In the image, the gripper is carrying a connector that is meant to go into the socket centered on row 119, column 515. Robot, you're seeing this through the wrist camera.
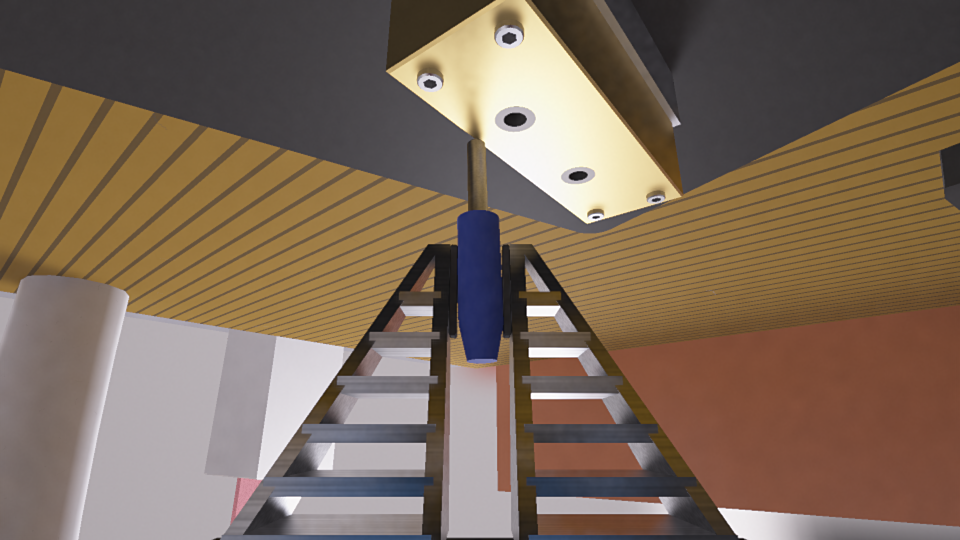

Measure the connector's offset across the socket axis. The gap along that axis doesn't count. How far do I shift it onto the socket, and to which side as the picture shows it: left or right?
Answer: 8.1 mm to the right
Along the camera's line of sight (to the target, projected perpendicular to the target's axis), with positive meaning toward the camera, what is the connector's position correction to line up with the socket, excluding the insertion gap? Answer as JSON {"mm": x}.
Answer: {"mm": 7.2}
